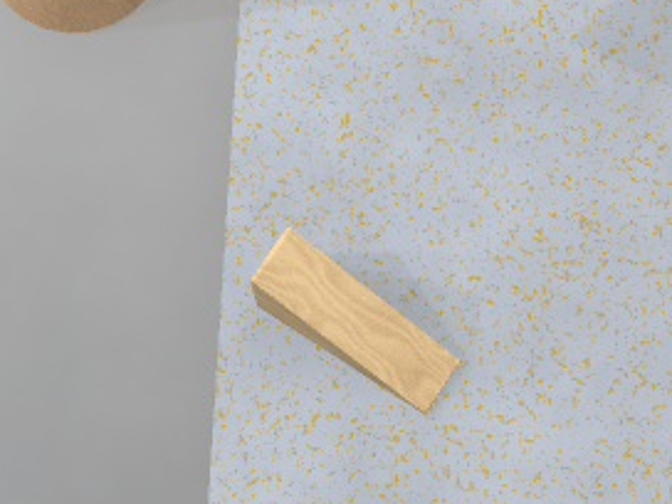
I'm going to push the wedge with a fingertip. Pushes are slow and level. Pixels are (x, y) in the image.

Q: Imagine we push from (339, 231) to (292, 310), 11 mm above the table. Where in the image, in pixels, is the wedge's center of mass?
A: (333, 310)

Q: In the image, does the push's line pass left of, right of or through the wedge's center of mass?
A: Left of it

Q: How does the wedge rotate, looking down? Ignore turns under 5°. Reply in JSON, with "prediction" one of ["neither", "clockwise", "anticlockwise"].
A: {"prediction": "anticlockwise"}
